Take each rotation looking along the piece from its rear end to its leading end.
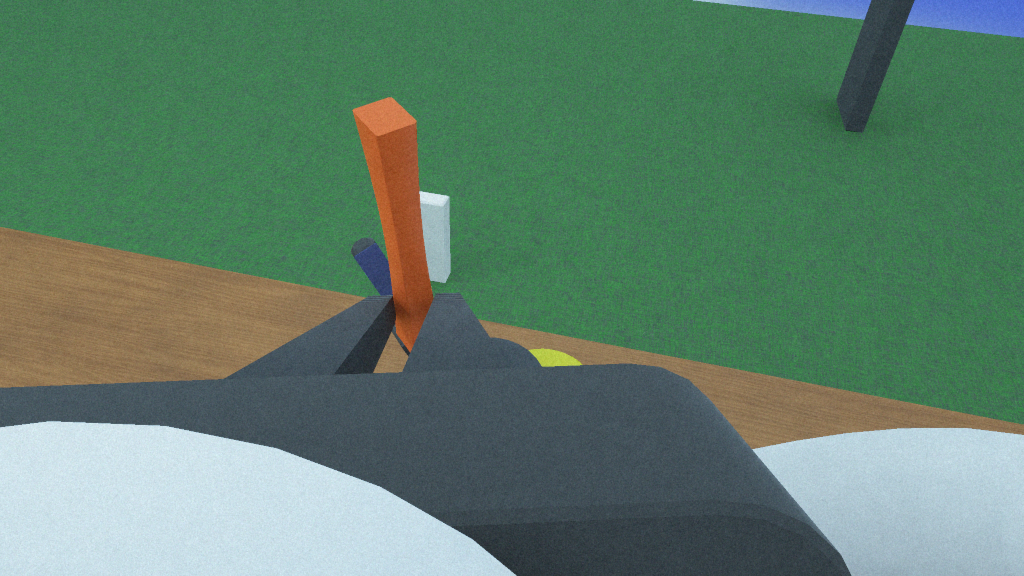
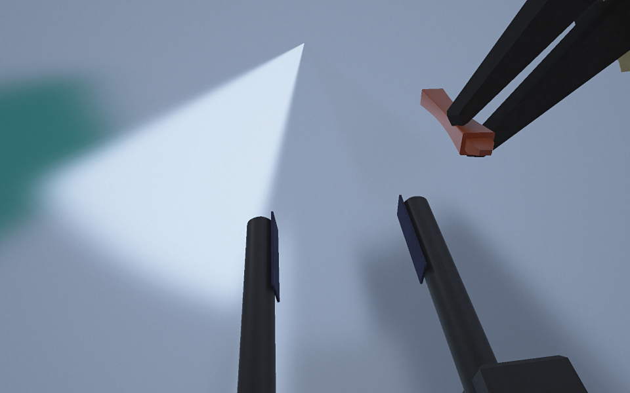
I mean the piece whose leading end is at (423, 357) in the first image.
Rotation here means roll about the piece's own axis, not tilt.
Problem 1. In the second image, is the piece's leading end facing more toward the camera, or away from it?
Toward
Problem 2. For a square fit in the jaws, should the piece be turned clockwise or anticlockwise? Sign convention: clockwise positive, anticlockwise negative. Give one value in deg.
31
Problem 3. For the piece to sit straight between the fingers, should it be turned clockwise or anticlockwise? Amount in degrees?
Clockwise, 31°
